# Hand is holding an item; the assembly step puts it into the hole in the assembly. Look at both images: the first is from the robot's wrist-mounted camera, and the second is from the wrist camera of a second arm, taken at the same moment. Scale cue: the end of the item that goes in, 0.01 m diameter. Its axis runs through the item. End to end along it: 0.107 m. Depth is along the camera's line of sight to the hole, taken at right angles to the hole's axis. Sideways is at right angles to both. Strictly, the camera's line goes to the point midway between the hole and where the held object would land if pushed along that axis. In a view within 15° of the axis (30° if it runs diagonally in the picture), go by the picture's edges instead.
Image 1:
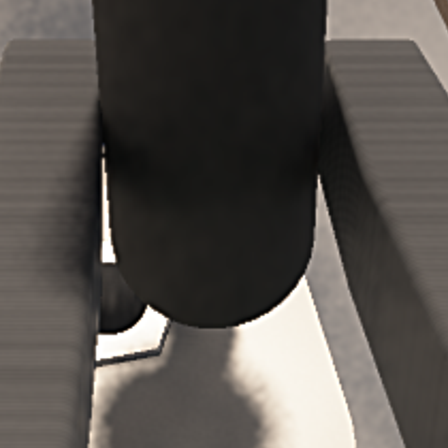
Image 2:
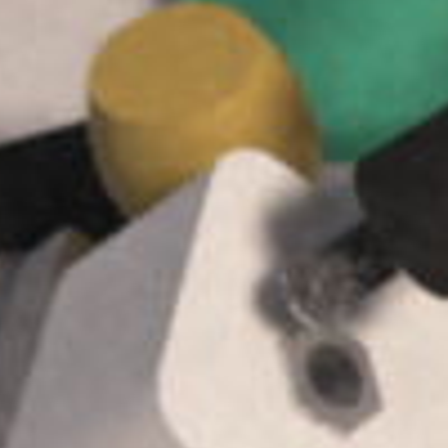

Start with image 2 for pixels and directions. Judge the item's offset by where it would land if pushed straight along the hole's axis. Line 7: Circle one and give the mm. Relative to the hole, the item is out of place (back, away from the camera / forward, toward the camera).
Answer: Forward, toward the camera, 5.6 mm

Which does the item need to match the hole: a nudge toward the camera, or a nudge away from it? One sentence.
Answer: It needs a nudge away from the camera.

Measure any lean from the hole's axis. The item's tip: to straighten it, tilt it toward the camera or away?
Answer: Away, by 16°.

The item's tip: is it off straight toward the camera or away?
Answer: Toward, by 16°.

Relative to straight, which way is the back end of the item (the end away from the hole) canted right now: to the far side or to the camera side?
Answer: Far side

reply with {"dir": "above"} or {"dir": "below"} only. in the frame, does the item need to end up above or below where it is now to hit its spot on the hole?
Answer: {"dir": "below"}

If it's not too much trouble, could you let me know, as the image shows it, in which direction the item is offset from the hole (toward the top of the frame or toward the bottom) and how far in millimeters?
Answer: Toward the top of the frame, 12.2 mm

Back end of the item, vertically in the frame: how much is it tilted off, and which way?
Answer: 2°, up

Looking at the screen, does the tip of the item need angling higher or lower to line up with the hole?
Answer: Higher
